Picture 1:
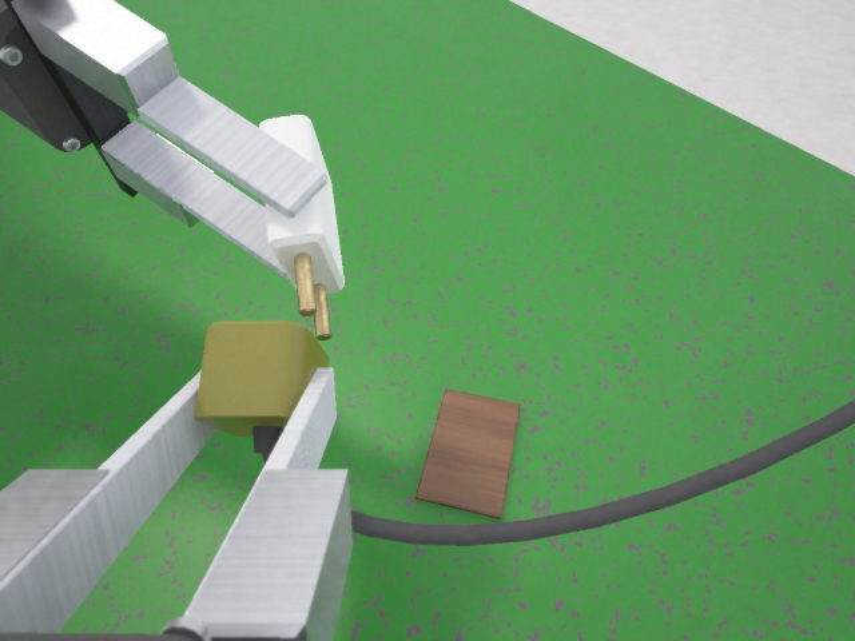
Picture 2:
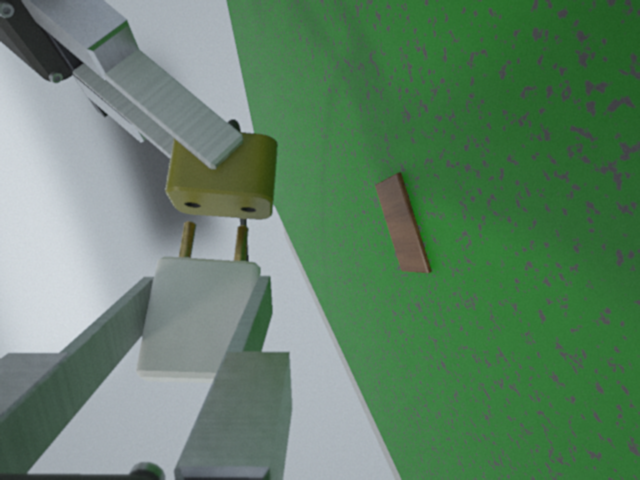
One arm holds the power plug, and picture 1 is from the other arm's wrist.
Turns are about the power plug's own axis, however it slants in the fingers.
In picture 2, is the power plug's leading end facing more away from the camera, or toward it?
away
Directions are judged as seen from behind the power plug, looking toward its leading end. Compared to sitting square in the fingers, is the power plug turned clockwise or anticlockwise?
clockwise
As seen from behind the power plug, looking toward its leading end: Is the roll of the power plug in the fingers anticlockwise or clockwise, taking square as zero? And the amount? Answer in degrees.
clockwise, 10°
